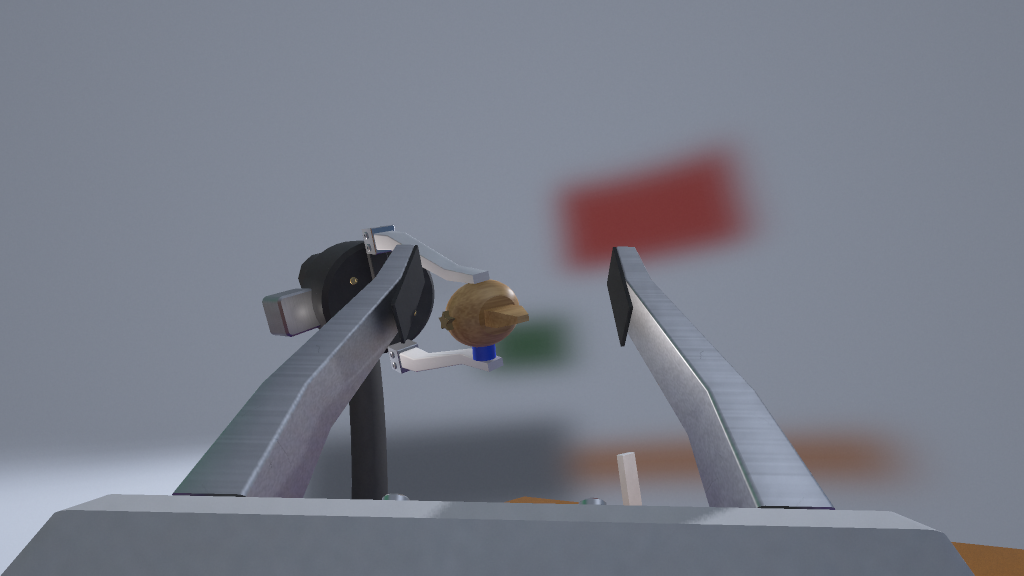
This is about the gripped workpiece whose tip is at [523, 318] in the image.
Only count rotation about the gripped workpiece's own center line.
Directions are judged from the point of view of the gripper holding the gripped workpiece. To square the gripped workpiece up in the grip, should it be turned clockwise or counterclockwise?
Clockwise
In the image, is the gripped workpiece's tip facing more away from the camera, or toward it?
Toward
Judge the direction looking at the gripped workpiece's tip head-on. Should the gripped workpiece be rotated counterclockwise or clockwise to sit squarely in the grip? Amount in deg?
6° counterclockwise
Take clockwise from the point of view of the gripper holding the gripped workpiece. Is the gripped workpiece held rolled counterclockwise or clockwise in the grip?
Counterclockwise
